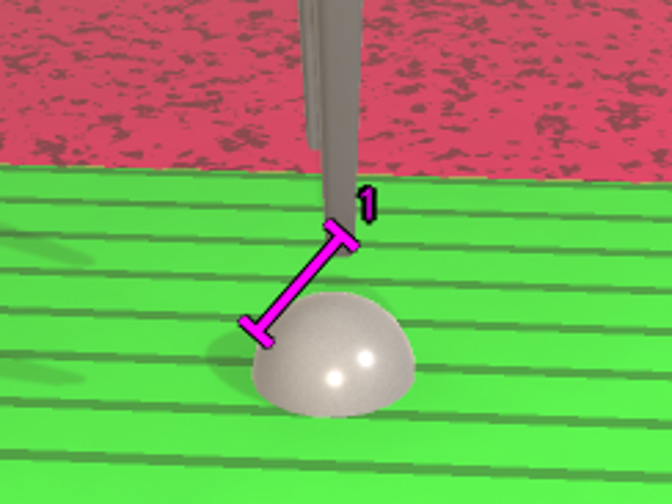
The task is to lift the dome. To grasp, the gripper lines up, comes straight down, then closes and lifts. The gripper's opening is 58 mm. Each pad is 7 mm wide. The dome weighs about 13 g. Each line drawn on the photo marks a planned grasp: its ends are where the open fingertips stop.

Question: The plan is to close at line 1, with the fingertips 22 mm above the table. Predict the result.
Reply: The fingers miss it, and close on air.
